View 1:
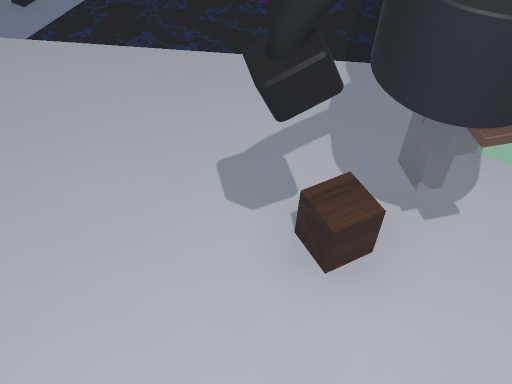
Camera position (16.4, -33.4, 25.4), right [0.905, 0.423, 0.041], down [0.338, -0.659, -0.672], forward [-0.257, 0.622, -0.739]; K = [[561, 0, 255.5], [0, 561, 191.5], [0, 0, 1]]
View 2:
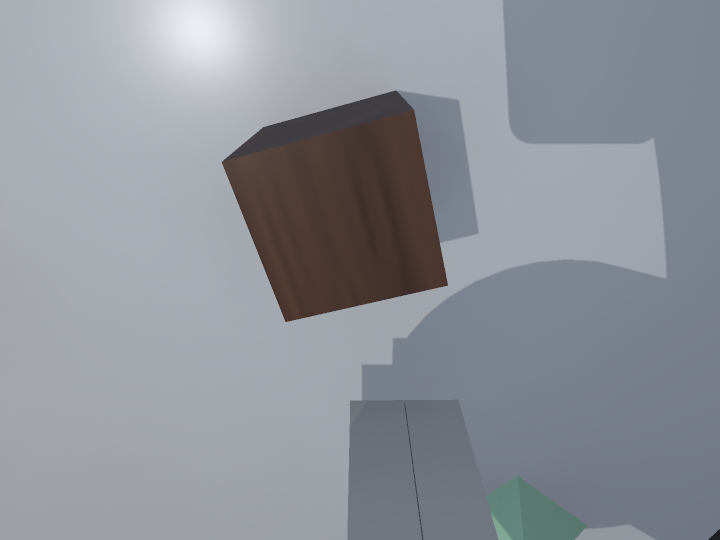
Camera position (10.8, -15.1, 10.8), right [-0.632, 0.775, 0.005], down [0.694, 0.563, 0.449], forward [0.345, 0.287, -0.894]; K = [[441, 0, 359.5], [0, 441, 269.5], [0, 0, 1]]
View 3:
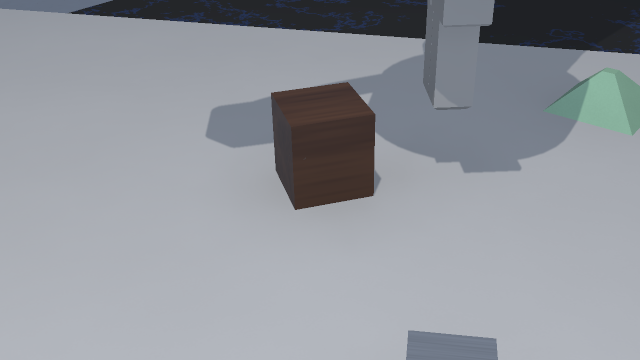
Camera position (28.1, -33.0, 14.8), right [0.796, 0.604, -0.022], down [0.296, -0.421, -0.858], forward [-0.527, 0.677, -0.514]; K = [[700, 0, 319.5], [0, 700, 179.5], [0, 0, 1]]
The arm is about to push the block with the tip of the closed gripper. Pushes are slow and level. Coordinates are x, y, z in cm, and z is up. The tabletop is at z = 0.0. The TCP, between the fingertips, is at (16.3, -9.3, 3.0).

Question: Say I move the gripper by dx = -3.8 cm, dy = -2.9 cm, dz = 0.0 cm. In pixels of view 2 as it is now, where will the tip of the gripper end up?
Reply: (420, 230)

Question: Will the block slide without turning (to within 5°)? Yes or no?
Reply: No

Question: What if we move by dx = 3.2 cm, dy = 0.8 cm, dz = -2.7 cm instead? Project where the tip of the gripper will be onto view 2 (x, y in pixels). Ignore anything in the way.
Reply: (346, 424)

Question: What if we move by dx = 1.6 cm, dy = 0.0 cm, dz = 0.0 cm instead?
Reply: (360, 454)

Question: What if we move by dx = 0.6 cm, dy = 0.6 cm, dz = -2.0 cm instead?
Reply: (398, 388)

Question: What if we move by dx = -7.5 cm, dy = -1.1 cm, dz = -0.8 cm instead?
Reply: (616, 129)
